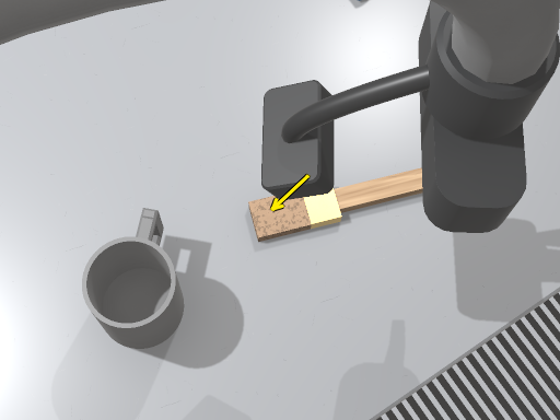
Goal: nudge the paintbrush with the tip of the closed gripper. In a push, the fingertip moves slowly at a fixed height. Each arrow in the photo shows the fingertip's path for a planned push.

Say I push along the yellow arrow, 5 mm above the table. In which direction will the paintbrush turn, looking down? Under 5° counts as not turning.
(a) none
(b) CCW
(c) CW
b
